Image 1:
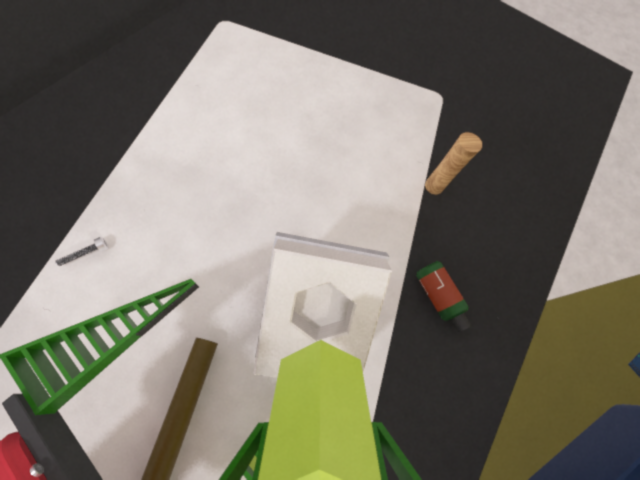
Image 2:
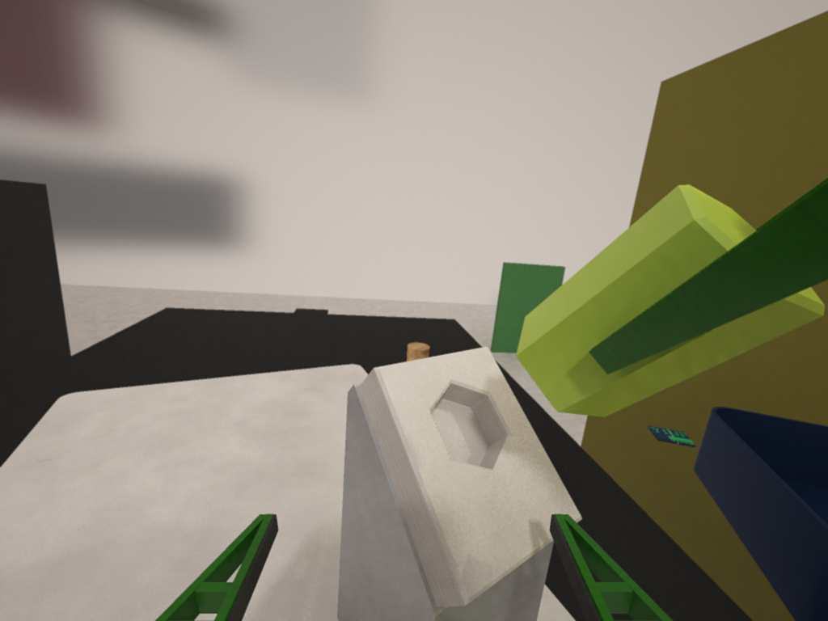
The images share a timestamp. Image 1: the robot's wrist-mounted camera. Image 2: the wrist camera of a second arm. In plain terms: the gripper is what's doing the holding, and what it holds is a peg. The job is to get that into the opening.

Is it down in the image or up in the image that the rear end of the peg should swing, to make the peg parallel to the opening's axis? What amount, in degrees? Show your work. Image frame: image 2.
Tip at (559, 366)
20 mm back along its center line: (619, 327)
If it were straight, that would be at (619, 326)
The difference has a component of 0.6 px down in the image
At about 4.5 px/mm, that's 0.6 / 4.5 = 0.1 mm
Its rear end leans asin(0.1 / 20) = 0° that way
Answer: 0°
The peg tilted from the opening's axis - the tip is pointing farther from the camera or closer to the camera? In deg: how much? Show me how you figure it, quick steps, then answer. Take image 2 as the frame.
Tip at (559, 366)
20 mm back along its center line: (619, 327)
If it were straight, that would be at (619, 326)
The difference has a component of 0.3 px closer to the camera
At about 1.85 px/mm, that's 0.3 / 1.85 = 0.2 mm
Its rear end leans asin(0.2 / 20) = 1° that way, so its tip points farther from the camera
Answer: 1° farther
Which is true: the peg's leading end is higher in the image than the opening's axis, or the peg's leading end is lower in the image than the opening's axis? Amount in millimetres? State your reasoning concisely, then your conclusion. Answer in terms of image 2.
Tip at (559, 366), opening at (472, 423)
Gap along the axis ≈ 44.2 mm
Pushed straight in, it lands at (471, 425)
Its miss has a component of 1.1 px down in the image
Scale that way ≈ 2.96 px/mm
Offset = 1.1 / 2.96 = 0.4 mm
Answer: 0.4 mm lower
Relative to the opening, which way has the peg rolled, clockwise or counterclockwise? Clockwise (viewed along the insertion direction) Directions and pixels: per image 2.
Counterclockwise
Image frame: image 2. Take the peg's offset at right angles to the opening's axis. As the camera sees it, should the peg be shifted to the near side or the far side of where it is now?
the far side
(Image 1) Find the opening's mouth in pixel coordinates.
(322, 313)
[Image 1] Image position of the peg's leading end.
(320, 376)
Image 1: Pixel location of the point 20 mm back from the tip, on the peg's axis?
(320, 421)
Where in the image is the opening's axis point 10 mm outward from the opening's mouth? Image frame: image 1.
(322, 324)
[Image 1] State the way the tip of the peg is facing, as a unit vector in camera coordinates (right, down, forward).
[0.01, -0.30, 0.95]
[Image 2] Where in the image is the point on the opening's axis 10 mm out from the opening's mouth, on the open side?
(488, 412)
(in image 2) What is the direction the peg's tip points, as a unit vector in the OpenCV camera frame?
[-0.44, 0.57, 0.69]
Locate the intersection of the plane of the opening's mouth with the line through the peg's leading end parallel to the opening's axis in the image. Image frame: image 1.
(320, 314)
